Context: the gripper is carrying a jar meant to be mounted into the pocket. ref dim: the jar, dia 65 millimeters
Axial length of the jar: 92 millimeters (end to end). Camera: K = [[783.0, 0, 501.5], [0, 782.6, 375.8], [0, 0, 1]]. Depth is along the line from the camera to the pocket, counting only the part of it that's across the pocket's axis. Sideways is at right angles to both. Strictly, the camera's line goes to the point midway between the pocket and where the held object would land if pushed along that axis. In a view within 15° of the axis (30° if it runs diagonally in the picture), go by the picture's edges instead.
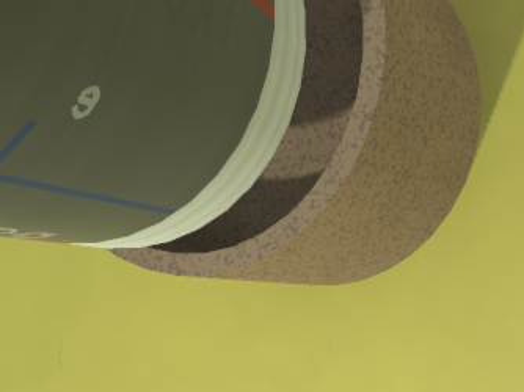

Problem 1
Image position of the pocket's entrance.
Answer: (186, 55)

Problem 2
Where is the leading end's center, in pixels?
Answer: (124, 46)

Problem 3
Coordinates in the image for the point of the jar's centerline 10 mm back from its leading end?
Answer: (79, 25)

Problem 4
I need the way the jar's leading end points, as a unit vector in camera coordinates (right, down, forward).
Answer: [0.19, -0.08, 0.98]

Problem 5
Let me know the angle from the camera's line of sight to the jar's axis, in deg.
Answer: 39

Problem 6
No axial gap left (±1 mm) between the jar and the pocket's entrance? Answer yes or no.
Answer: No

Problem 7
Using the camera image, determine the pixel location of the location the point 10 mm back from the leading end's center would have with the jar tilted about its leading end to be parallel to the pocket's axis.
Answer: (73, 25)

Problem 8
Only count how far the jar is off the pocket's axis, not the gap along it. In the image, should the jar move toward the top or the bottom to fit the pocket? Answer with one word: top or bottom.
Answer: top

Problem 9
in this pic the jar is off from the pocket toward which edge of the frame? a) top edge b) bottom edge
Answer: b

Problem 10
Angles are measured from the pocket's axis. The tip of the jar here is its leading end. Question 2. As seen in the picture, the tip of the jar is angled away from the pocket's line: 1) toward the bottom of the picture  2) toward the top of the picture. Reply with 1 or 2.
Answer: 1

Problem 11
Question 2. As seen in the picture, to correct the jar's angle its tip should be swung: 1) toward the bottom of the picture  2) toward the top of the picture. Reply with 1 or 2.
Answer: 2

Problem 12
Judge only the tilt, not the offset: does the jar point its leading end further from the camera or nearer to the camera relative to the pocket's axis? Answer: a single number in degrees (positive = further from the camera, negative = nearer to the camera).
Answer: 6

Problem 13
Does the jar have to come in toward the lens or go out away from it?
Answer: in
